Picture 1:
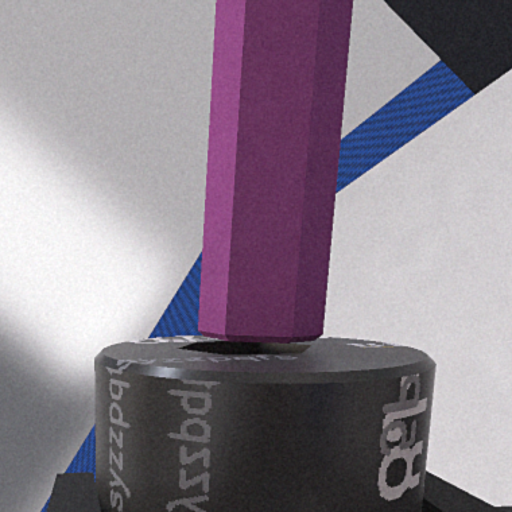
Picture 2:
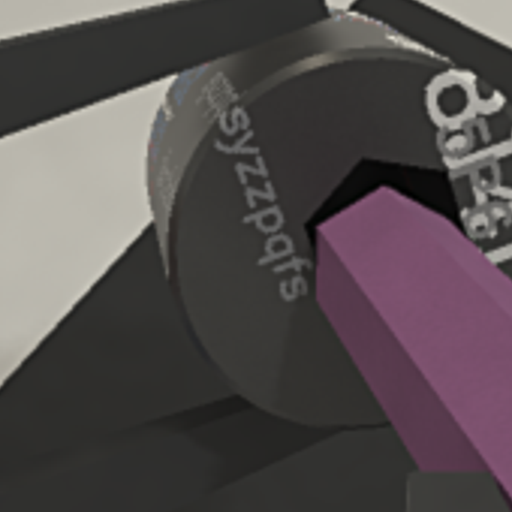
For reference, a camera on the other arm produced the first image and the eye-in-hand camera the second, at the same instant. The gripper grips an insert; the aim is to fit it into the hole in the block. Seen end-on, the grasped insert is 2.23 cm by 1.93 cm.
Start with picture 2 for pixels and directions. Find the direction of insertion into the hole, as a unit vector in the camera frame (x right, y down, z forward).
[-0.10, -0.31, 0.95]
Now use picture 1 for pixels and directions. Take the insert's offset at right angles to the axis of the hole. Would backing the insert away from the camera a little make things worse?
No
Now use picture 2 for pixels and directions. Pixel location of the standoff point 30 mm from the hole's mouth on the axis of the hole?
[440, 300]
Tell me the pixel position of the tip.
[380, 257]
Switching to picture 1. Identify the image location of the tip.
[258, 338]
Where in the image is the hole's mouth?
[244, 347]
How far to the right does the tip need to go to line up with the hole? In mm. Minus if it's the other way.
-2
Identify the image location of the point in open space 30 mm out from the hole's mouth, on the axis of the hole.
[250, 182]
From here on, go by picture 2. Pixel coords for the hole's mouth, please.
[388, 238]
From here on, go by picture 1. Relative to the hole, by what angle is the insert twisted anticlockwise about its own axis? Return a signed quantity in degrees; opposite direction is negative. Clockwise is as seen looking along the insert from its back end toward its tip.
-19
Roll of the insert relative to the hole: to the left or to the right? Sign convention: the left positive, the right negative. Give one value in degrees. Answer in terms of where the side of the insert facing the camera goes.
+19
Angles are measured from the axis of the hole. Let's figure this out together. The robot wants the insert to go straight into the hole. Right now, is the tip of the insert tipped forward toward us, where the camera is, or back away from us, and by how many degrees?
Forward toward us, 2 degrees.
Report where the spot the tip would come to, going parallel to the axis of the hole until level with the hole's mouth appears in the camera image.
[257, 348]
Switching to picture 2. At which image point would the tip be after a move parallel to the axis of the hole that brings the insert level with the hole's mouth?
[377, 254]
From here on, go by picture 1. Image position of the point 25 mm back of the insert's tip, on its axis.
[268, 200]
